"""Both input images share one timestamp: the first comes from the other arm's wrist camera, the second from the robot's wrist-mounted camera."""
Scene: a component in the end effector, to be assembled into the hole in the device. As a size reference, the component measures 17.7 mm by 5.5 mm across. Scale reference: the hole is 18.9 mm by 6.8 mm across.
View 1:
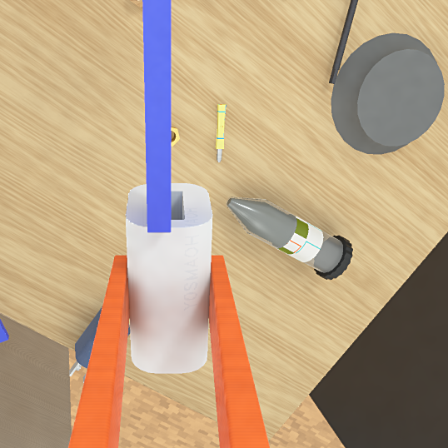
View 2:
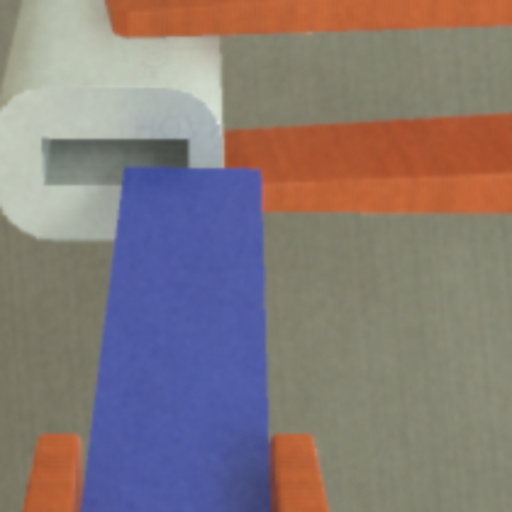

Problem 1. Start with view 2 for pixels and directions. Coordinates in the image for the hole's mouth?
x=115, y=162

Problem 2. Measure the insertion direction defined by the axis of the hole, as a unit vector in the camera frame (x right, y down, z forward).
[0.00, -0.57, 0.82]

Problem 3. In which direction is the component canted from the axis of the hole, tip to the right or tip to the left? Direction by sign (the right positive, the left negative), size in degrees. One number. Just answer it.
+1

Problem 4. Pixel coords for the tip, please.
x=192, y=186

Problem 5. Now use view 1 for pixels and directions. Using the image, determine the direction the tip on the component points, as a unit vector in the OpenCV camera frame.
[0.00, 0.91, 0.41]

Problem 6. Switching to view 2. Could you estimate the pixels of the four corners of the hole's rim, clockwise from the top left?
x=41, y=138, x=188, y=139, x=188, y=185, x=43, y=184

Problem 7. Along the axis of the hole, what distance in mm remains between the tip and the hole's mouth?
0.8 mm

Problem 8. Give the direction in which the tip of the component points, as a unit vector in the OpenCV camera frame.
[0.02, -0.57, 0.82]

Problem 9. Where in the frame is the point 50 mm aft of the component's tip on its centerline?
x=181, y=414

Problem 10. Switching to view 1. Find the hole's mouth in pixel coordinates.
x=171, y=204

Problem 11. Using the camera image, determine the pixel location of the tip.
x=159, y=217

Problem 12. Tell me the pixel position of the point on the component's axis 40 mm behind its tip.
x=157, y=50

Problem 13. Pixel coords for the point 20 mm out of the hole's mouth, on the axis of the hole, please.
x=171, y=131

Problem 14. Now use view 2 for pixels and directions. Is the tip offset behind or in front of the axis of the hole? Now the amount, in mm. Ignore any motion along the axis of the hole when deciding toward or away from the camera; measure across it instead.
Behind, 2.6 mm

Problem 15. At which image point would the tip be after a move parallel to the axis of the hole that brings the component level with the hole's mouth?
x=192, y=183

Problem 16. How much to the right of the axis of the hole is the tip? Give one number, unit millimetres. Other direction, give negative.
+10.1

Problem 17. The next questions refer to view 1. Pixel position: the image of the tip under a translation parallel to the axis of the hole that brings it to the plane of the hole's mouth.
x=159, y=220

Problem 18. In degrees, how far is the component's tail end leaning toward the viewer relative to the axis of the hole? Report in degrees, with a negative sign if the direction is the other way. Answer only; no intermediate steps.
-1
